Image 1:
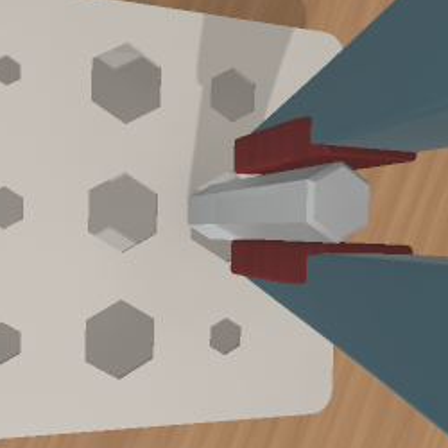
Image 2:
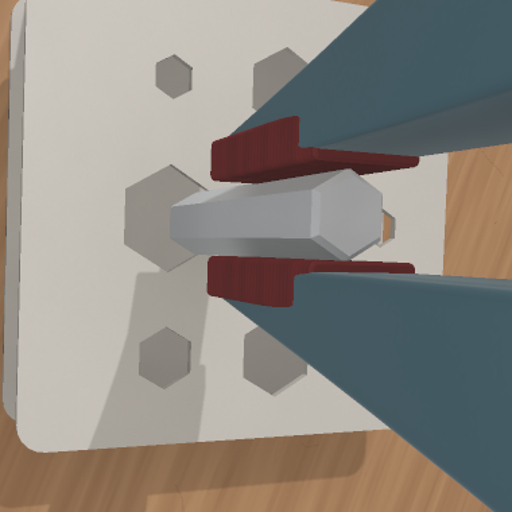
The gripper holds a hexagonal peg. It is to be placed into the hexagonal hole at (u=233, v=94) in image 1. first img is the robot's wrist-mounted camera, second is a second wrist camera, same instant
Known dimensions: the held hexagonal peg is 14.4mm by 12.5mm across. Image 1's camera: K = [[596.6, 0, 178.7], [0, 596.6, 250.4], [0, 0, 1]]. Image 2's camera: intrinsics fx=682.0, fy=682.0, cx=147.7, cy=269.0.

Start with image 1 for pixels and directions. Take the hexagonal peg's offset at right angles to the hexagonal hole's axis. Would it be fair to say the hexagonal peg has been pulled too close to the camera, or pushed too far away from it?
pulled

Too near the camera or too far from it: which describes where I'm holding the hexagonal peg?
Too near the camera.

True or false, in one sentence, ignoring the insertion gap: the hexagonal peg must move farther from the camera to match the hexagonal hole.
True, it must move farther from the camera.

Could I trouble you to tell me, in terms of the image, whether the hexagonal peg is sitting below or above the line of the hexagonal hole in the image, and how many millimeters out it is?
Below, 28 mm

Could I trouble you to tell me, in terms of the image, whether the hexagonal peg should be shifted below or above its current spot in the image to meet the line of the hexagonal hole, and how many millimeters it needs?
Above, 28 mm
